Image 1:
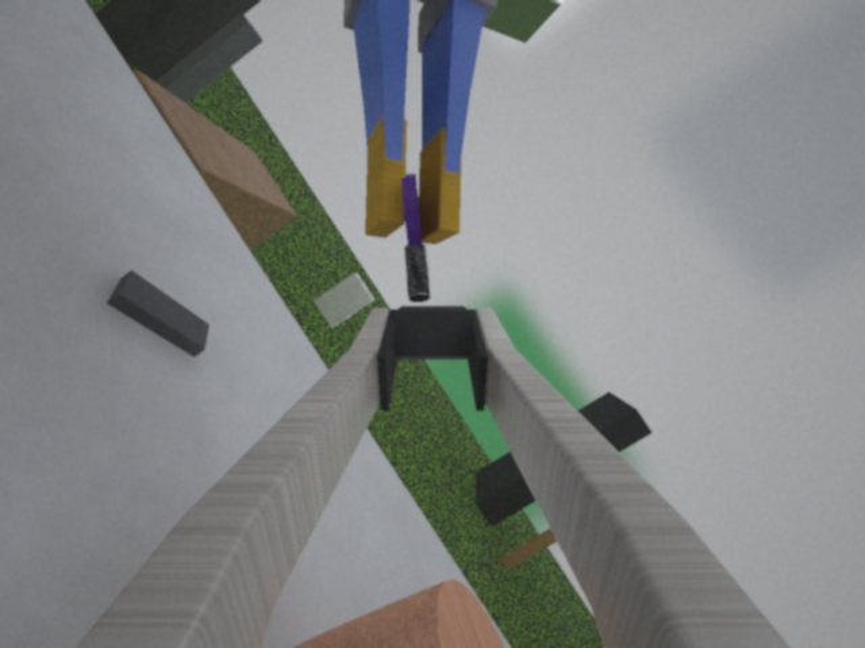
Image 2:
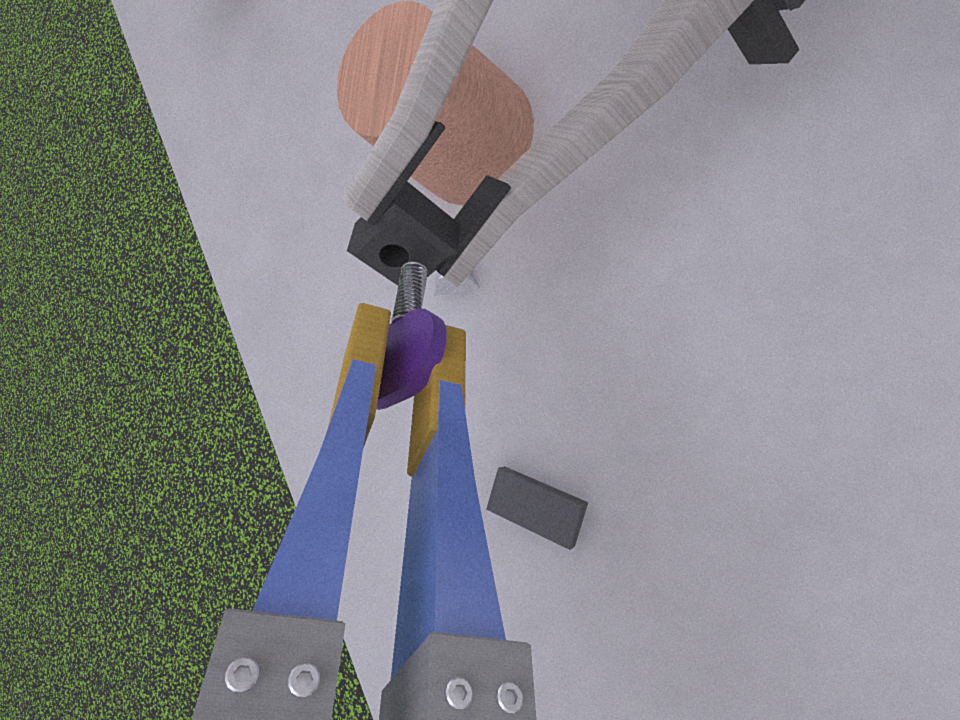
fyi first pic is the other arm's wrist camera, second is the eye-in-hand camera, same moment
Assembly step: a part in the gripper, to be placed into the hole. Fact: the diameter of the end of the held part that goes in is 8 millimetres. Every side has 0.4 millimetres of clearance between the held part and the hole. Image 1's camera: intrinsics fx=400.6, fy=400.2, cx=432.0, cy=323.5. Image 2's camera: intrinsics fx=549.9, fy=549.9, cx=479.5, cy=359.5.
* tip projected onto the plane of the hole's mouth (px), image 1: (419, 310)
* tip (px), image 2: (414, 269)

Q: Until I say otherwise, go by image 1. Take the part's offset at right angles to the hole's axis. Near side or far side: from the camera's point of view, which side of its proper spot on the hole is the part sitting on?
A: Near side

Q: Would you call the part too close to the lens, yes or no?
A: Yes
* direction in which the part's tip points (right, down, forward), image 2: [0.08, -0.86, 0.50]
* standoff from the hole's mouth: 3.9 mm
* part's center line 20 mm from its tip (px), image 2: (404, 326)
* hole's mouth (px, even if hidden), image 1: (436, 311)
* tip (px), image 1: (419, 298)

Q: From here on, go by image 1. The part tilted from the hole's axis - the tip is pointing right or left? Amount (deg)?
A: 5° right

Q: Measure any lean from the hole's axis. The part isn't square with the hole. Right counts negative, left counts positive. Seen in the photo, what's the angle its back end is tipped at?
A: 5°
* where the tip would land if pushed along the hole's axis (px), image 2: (416, 261)
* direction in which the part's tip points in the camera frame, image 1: [0.09, 0.95, -0.29]
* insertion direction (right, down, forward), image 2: [0.03, -0.76, 0.64]

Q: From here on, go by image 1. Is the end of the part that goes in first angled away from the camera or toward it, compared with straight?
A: toward

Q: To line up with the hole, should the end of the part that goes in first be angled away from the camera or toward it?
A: away
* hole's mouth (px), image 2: (394, 256)
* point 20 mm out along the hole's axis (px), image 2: (384, 303)
